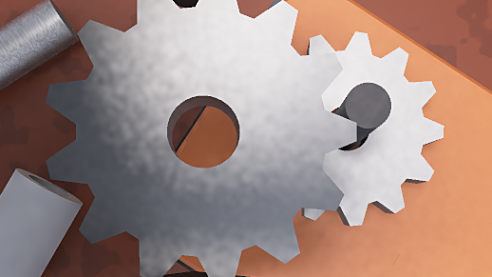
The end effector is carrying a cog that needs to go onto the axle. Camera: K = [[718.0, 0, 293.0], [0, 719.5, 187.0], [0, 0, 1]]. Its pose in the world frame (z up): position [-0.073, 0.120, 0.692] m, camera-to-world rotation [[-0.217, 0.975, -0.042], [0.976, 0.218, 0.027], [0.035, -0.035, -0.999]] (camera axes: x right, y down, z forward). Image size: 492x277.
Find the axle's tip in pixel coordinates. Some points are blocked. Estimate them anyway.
(368, 105)
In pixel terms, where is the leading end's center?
(204, 138)
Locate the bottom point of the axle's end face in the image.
(368, 128)
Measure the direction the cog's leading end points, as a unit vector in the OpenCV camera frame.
[-0.11, 0.00, 0.99]
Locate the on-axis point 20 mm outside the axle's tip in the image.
(394, 77)
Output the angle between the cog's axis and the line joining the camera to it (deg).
4 degrees
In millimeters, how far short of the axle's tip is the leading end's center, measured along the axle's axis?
Unclear from nearly end-on: roughly 6 to 17 mm. A side view would settle it.
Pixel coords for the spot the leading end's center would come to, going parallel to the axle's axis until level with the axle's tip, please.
(210, 145)
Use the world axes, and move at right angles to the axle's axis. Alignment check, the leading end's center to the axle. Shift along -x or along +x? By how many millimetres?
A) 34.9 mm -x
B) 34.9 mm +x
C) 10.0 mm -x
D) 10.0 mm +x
C
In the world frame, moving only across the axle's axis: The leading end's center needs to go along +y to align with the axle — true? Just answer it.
yes
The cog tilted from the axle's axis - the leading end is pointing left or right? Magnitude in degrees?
left, 4 degrees
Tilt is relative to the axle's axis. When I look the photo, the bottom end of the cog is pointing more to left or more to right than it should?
left
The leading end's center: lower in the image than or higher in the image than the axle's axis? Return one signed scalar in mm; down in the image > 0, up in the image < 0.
5.5
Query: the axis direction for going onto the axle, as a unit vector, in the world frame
[0.00, 0.00, -1.00]
